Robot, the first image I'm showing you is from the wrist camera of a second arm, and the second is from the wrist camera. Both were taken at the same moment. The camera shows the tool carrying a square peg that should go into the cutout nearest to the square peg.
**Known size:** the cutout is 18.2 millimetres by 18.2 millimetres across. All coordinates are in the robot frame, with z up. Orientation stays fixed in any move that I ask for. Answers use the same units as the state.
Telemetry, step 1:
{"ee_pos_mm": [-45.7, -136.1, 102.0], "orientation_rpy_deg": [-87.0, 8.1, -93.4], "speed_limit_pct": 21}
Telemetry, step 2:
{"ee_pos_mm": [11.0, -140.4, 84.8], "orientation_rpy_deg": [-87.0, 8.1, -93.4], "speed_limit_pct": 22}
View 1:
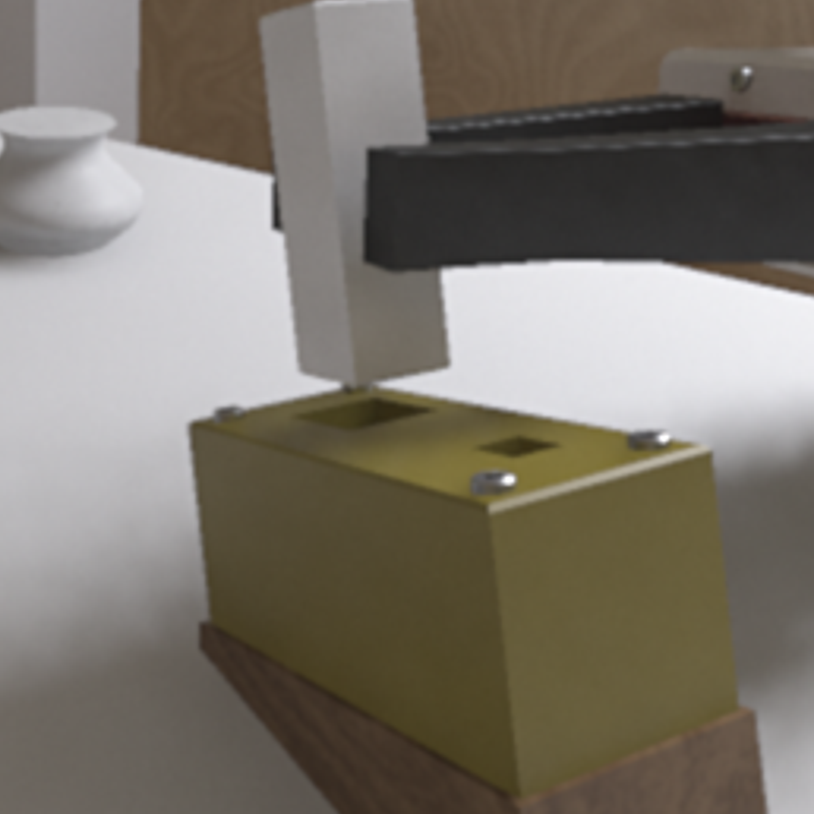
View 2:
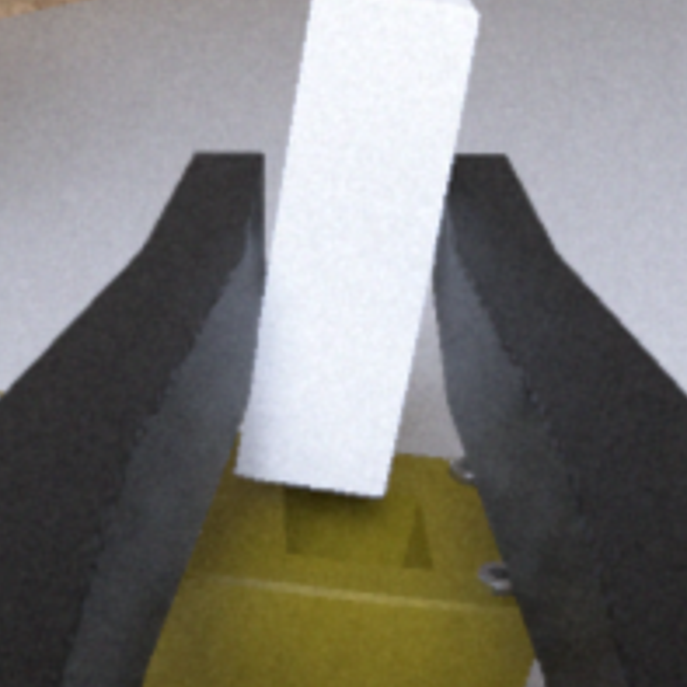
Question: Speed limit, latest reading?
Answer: 22%
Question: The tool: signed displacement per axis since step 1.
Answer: [56.7, -4.3, -17.2]
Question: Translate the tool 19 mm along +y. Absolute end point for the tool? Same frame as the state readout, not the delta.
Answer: [11.0, -121.4, 84.8]
